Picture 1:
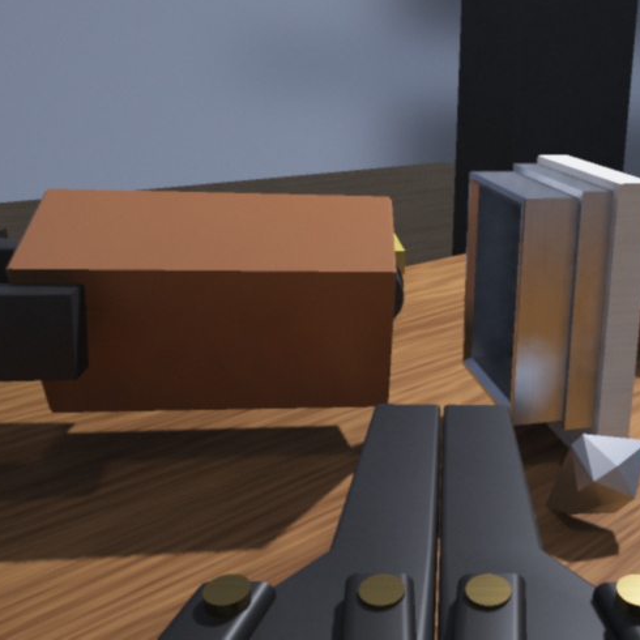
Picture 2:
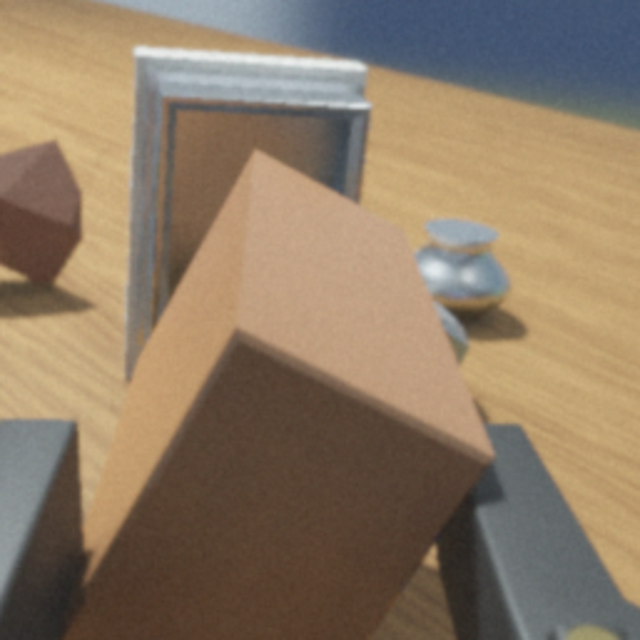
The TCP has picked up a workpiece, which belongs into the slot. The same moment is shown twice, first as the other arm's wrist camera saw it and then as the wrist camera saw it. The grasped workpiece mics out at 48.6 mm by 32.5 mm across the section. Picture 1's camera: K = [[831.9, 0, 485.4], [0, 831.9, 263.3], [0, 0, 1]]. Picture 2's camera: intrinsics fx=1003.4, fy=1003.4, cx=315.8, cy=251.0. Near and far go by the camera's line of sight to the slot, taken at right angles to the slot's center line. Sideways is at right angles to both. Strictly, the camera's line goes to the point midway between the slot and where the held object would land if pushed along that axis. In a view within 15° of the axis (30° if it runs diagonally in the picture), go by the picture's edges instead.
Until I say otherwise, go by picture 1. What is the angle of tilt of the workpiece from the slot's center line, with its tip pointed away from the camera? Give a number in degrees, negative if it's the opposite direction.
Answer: -9
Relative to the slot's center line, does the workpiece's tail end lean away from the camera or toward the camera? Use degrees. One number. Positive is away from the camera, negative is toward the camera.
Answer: 9
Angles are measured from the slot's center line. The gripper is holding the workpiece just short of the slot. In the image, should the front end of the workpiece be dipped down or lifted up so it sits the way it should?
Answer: up
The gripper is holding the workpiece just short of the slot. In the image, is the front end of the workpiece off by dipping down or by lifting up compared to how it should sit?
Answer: down
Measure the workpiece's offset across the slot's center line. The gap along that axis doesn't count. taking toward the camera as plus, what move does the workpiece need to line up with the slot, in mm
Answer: +2.4 mm
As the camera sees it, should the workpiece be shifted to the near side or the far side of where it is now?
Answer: the near side
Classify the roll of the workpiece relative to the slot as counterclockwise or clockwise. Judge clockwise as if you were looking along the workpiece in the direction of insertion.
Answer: clockwise
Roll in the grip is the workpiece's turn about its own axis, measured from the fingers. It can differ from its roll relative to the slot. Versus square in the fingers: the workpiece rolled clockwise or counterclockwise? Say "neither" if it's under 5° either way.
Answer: clockwise
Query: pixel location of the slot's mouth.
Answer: [489, 291]
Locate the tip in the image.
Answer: [390, 302]
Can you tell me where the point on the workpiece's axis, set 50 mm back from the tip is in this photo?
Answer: [201, 302]
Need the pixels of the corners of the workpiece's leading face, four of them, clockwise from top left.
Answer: [391, 201], [396, 272], [388, 402], [385, 327]
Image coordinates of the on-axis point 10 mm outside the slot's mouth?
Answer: [455, 293]
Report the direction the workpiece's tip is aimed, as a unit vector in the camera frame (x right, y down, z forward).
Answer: [0.99, 0.01, 0.17]
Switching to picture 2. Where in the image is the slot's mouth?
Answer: [258, 237]
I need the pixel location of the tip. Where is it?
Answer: [269, 293]
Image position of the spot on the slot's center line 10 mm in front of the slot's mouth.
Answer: [264, 252]
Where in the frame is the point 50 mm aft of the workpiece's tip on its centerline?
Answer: [265, 411]
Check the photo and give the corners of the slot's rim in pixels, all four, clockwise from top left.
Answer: [177, 111], [354, 121], [329, 350], [165, 349]
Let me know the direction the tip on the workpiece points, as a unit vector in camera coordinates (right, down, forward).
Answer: [-0.03, -0.31, 0.95]
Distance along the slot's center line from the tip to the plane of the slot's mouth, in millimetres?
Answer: 28.2 mm
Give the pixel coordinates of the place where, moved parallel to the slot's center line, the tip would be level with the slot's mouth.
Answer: [249, 247]
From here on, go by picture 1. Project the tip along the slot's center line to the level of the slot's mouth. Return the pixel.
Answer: [486, 297]
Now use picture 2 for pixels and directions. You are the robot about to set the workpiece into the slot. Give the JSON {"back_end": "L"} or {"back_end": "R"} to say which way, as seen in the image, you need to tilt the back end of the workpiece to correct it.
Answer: {"back_end": "R"}
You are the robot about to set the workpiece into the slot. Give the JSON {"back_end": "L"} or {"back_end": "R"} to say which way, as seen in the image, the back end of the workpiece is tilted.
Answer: {"back_end": "L"}
